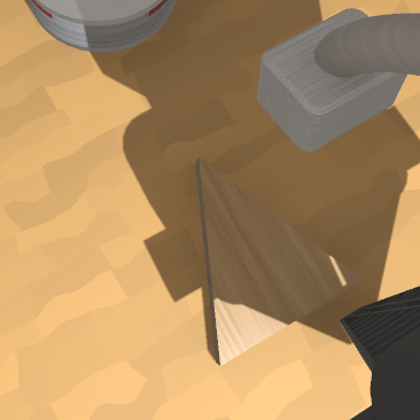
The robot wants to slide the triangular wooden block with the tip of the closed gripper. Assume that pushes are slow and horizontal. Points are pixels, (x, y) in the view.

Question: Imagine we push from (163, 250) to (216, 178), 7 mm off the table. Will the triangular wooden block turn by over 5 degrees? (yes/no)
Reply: yes
